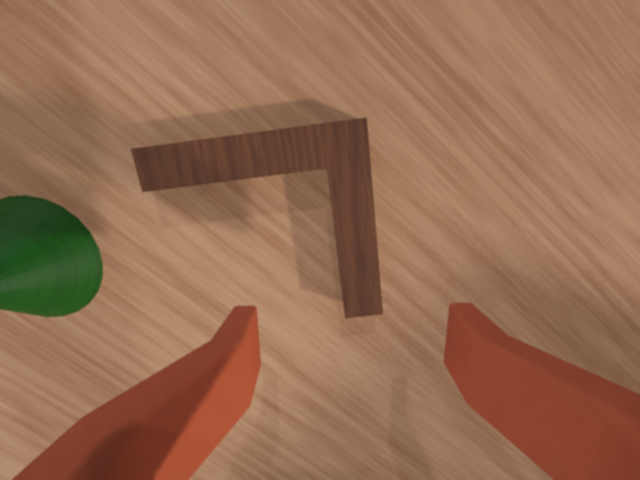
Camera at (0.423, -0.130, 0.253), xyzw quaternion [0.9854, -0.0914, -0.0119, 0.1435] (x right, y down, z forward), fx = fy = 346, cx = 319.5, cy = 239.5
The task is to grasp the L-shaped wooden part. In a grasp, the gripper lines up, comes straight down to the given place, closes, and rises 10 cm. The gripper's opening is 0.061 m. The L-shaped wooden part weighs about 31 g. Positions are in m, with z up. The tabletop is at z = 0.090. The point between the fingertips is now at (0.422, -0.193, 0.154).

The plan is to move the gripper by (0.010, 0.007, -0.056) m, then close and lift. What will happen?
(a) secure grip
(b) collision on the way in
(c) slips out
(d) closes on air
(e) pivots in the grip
a

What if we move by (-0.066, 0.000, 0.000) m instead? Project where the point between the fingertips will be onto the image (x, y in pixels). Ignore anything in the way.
(159, 368)

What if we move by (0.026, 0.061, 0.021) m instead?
(435, 123)
